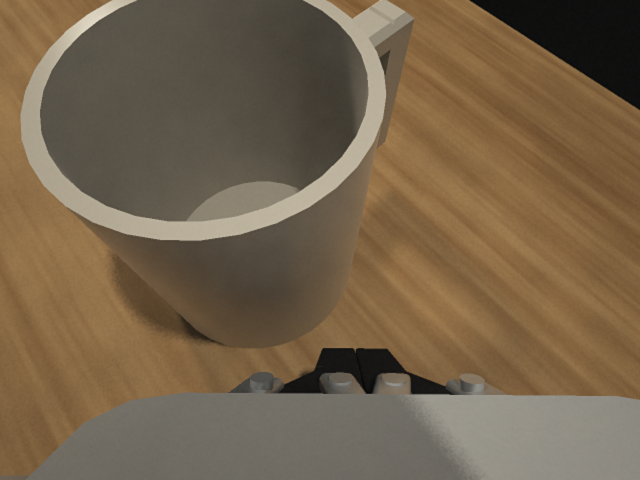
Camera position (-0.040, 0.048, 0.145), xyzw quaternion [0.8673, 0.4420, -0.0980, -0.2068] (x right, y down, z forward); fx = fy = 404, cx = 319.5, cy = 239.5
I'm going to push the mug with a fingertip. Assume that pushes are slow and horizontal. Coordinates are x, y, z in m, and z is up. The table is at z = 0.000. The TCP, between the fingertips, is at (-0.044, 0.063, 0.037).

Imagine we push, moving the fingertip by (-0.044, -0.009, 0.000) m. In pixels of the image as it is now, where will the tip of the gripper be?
(234, 275)

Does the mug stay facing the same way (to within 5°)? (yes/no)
no
